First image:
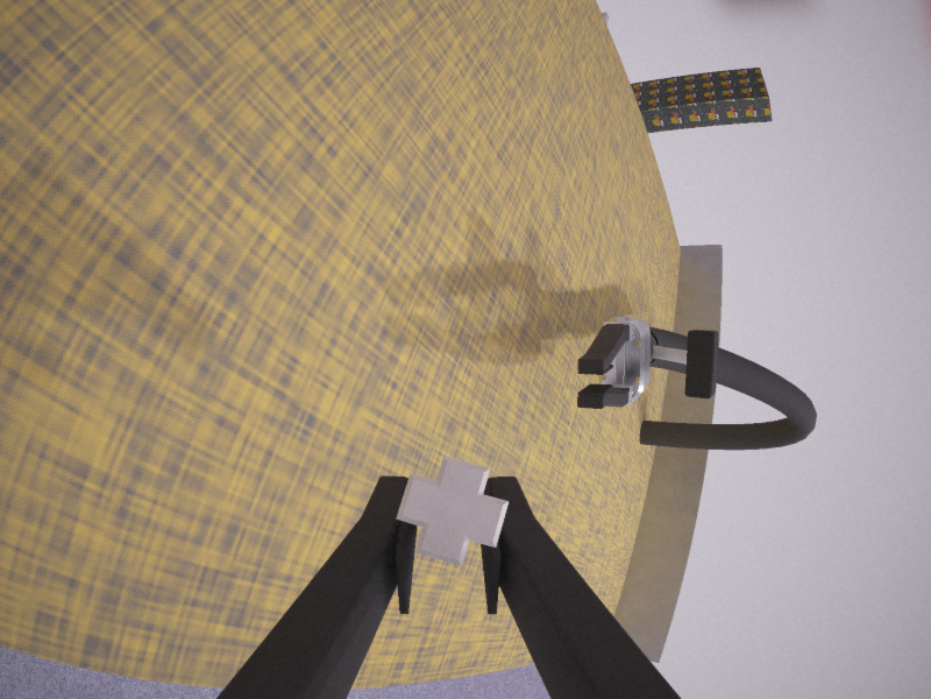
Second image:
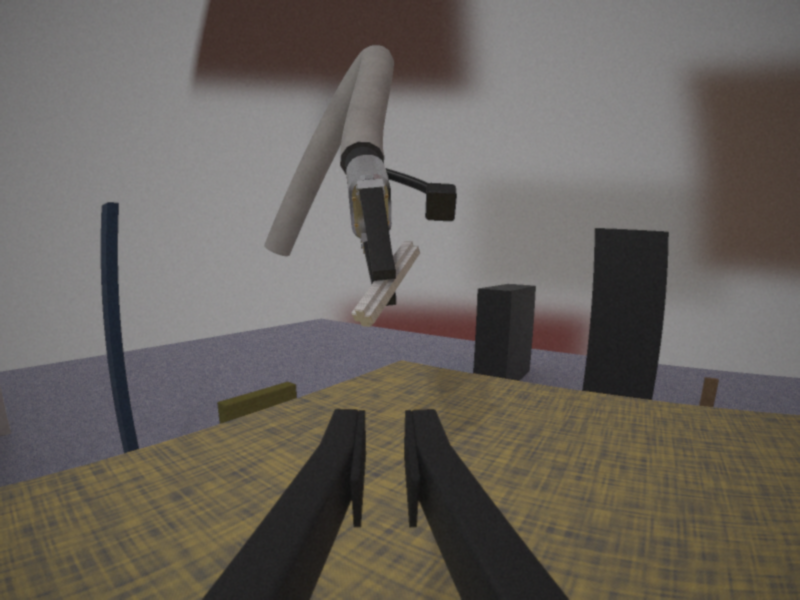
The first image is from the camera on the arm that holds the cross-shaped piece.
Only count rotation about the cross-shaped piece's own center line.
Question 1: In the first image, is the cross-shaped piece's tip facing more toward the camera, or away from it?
Away
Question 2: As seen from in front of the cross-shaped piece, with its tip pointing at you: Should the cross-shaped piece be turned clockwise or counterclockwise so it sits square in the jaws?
Clockwise
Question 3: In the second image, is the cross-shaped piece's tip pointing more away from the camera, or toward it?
Toward
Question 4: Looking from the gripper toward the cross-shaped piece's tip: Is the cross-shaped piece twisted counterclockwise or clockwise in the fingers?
Clockwise
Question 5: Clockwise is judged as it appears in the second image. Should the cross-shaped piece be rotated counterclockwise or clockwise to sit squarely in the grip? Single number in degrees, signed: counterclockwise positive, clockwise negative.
-16
